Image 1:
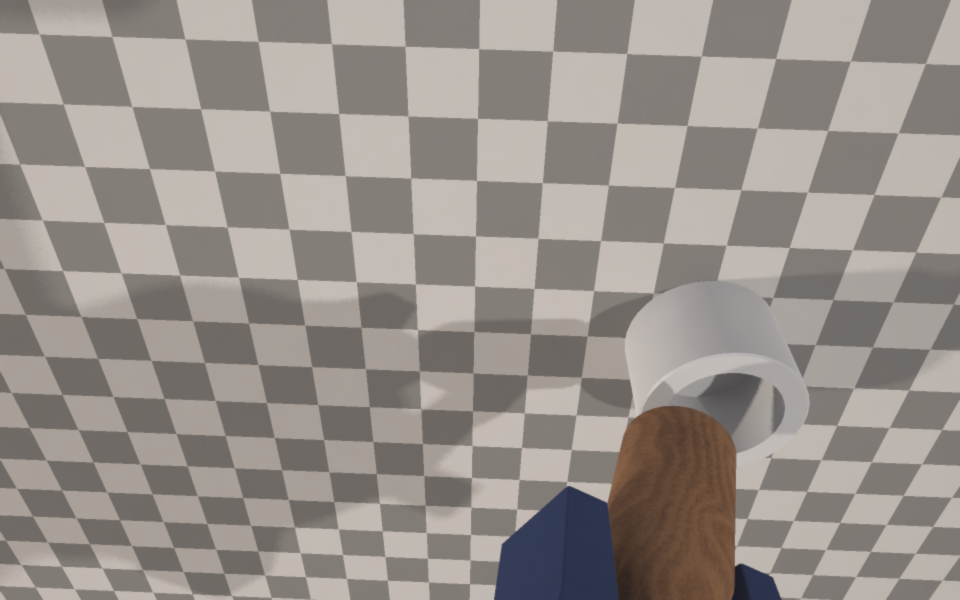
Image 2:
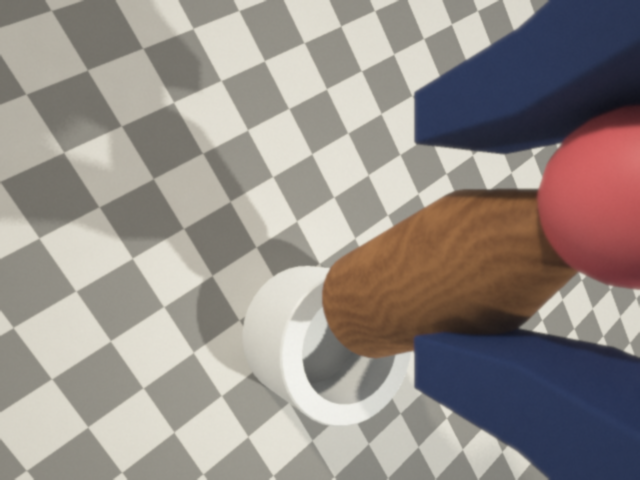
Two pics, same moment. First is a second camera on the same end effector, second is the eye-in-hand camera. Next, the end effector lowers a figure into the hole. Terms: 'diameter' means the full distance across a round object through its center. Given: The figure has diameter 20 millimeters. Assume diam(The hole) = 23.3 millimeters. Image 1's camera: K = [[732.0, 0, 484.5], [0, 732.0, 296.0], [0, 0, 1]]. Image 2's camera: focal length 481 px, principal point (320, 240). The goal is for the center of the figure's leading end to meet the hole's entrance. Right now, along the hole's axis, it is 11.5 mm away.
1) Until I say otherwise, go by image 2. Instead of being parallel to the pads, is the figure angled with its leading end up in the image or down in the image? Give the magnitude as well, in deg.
18 degrees down
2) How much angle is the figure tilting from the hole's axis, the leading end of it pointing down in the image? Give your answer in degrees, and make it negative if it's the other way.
17
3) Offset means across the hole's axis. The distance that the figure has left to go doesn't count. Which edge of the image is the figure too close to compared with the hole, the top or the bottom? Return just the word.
top
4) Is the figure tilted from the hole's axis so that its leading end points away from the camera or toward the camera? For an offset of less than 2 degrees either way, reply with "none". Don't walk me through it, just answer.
away
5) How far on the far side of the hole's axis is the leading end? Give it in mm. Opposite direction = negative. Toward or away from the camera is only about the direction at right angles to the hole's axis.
-6.8
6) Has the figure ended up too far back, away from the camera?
No
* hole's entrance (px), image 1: (722, 416)
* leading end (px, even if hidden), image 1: (677, 450)
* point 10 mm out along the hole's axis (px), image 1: (735, 456)
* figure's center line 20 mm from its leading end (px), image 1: (668, 528)
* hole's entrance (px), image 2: (351, 348)
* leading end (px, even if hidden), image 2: (368, 303)
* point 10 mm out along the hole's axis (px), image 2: (379, 359)
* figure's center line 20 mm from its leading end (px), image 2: (438, 276)
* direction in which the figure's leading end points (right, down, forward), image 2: [-0.44, 0.32, 0.84]
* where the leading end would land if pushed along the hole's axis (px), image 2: (337, 297)
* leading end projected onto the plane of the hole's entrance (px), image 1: (667, 404)
